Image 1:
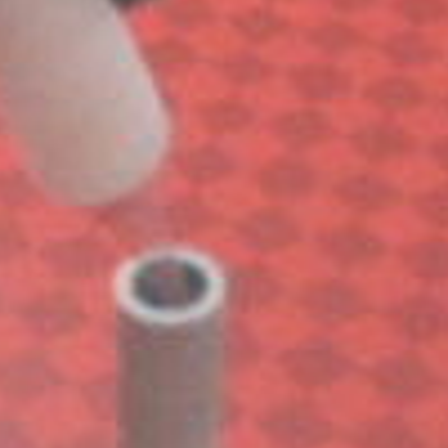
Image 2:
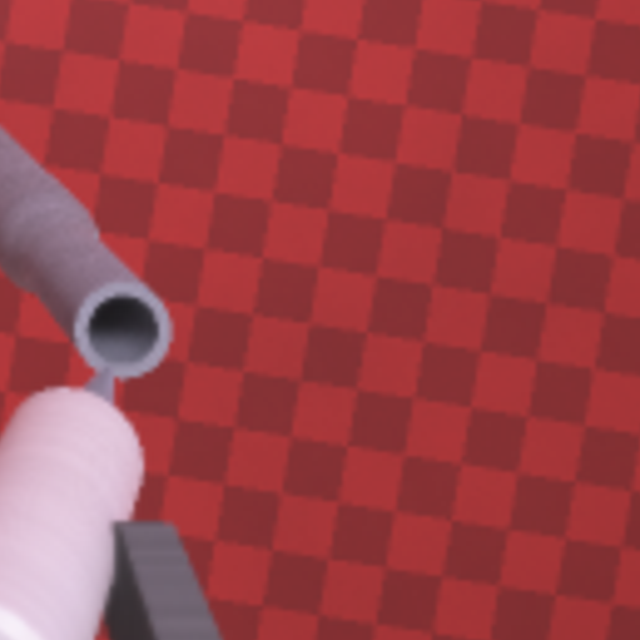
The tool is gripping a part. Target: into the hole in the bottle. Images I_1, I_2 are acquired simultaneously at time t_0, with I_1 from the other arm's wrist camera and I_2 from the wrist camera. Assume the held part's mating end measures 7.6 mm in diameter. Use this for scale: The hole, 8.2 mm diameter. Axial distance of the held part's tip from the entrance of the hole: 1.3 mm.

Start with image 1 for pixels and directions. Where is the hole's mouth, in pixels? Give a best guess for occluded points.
[169, 284]
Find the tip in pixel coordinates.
[181, 306]
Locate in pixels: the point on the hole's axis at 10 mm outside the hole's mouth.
[171, 209]
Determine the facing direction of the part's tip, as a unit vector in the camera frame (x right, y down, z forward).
[0.22, 0.67, 0.71]
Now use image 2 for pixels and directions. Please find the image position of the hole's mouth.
[123, 330]
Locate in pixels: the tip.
[107, 372]
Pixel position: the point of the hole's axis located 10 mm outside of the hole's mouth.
[148, 359]
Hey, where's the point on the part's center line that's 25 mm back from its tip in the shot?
[76, 447]
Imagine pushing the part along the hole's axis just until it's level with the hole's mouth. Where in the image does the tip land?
[104, 368]
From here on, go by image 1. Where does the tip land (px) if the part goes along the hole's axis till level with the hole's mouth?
[181, 316]
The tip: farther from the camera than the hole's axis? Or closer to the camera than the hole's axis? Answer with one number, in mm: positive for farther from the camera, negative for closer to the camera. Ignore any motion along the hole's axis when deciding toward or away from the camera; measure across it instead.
-5
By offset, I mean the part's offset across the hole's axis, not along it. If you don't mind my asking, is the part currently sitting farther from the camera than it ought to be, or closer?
closer
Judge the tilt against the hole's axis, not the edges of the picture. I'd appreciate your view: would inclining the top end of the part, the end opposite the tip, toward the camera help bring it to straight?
No
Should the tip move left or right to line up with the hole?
Left
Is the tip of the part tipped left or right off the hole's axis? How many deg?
17° right
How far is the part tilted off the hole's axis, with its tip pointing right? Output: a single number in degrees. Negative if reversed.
17
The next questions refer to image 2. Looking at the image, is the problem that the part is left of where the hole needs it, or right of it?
It's left of it.
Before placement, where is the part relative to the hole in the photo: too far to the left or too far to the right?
It's too far to the left.
